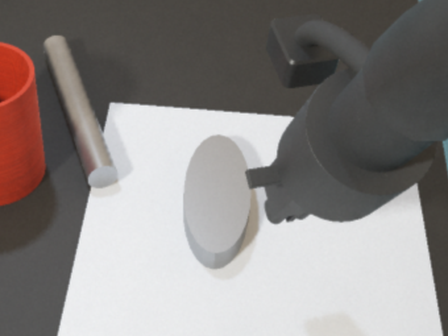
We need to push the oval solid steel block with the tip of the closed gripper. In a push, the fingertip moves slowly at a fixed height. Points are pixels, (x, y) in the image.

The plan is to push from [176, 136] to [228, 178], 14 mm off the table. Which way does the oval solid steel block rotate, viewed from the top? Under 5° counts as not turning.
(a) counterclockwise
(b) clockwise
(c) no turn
b
